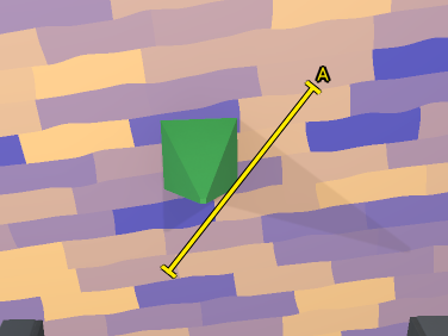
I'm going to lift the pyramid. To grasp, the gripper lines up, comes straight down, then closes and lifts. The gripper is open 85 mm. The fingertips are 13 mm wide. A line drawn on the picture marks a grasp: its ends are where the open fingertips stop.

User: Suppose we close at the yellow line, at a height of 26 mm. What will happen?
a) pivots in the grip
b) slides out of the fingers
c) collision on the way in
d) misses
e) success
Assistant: b
